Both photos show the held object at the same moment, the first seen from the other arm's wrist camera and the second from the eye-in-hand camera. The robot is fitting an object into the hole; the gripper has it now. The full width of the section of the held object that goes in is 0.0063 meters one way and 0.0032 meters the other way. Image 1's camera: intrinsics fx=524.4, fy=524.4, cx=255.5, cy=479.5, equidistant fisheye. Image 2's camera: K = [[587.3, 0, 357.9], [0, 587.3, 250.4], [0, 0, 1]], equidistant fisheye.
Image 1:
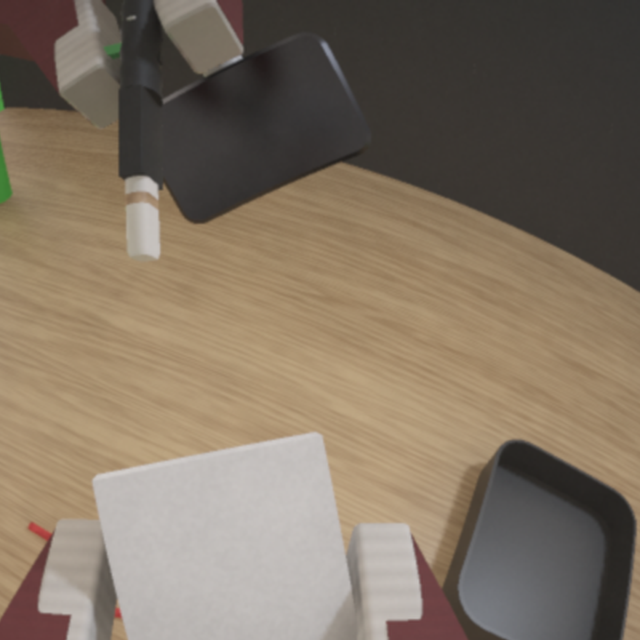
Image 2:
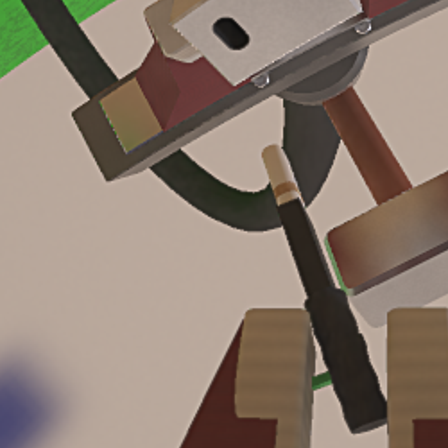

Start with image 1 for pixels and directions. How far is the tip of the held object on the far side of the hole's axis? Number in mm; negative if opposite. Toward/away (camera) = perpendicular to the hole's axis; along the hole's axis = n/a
-6.8
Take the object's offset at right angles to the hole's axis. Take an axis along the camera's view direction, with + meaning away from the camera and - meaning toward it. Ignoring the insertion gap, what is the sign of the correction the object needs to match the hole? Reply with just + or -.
+
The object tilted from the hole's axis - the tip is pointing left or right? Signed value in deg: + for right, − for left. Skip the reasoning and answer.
-6
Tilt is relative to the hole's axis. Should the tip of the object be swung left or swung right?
It should be swung right.
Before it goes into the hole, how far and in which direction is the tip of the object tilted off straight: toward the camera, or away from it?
15° away from the camera
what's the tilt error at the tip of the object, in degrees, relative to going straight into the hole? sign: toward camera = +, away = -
-15°
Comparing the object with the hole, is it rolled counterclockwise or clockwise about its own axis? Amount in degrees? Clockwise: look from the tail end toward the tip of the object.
19° clockwise
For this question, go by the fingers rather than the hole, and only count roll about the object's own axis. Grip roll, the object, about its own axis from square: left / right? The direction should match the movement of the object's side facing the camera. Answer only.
right
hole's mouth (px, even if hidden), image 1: [153, 467]
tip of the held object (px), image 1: [144, 258]
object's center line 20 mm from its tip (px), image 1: [141, 123]
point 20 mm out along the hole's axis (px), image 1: [128, 329]
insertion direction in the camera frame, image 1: [0.20, 0.98, 0.01]
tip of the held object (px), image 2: [274, 155]
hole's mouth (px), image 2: [231, 33]
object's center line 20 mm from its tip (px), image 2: [315, 274]
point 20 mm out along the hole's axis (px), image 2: [227, 106]
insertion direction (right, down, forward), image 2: [-0.13, -0.81, 0.57]
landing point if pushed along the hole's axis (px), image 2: [270, 48]
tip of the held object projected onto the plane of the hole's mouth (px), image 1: [180, 459]
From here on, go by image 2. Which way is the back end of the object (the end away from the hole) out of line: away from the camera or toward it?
Away from the camera
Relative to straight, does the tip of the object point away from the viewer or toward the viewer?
toward
